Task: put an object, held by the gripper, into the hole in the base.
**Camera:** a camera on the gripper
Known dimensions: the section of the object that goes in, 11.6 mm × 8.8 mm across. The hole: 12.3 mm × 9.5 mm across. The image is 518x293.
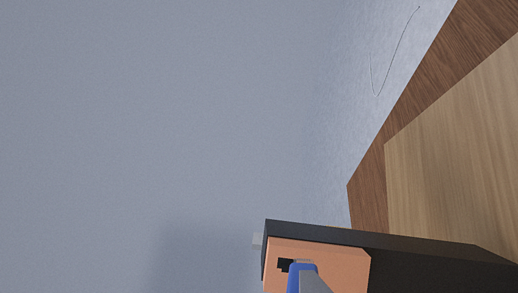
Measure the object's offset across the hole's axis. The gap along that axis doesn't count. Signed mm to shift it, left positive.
10.0 mm
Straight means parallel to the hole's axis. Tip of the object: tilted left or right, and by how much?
Right by 8°
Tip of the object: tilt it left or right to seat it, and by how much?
Left by 8°
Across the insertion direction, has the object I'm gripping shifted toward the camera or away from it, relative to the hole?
It has shifted toward the camera.
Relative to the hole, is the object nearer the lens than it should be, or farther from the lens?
Nearer
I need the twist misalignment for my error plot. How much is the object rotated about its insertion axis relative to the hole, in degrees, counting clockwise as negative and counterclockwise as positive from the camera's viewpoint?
7°
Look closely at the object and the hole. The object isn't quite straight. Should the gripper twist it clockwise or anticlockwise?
clockwise
